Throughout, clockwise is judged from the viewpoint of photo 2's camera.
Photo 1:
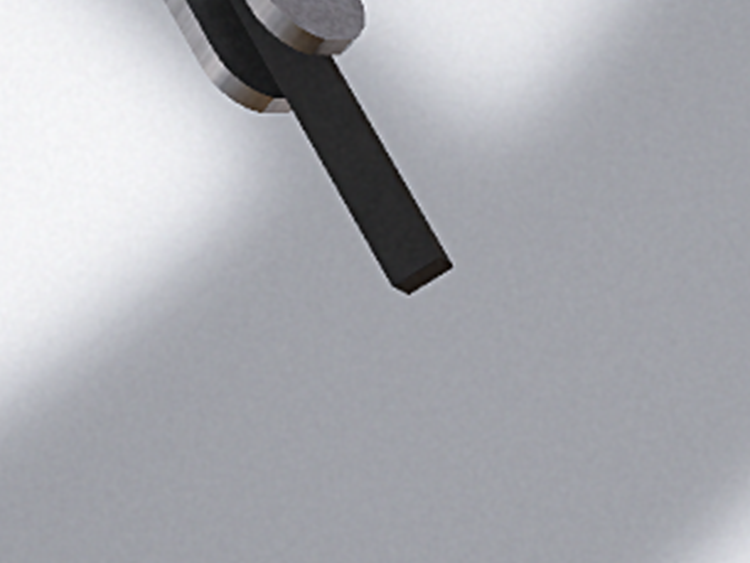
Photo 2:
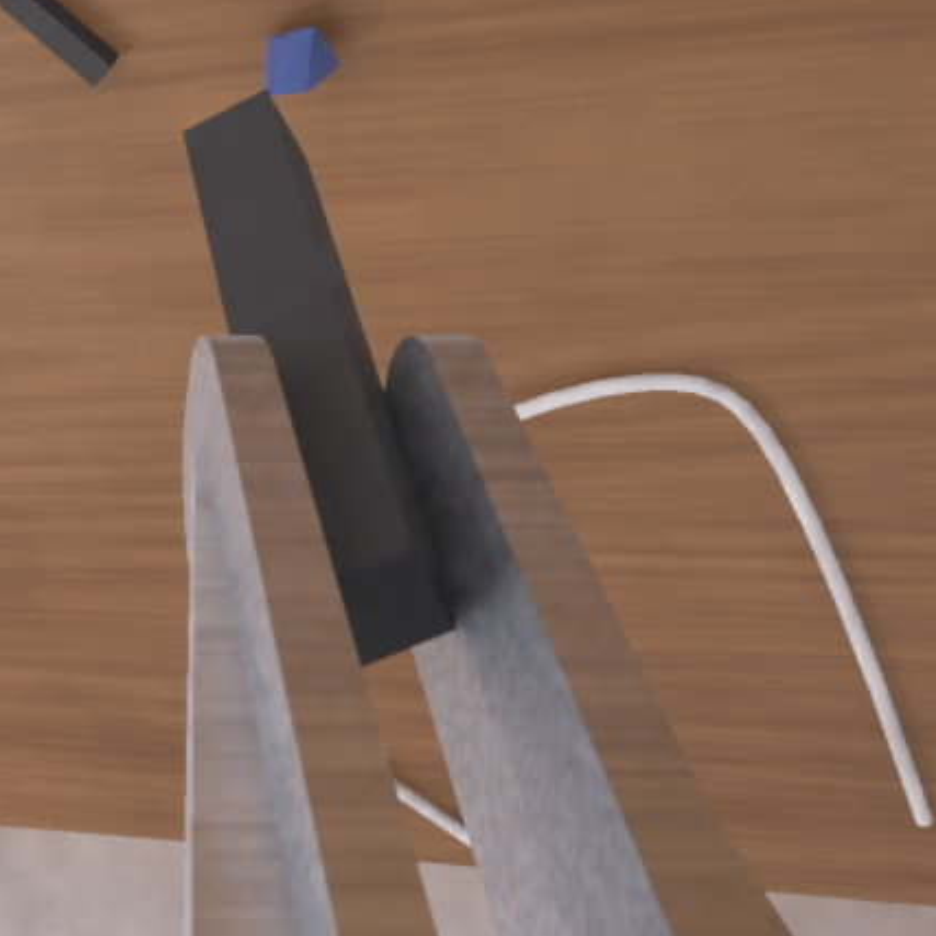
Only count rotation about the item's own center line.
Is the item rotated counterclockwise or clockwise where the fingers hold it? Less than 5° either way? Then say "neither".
Counterclockwise
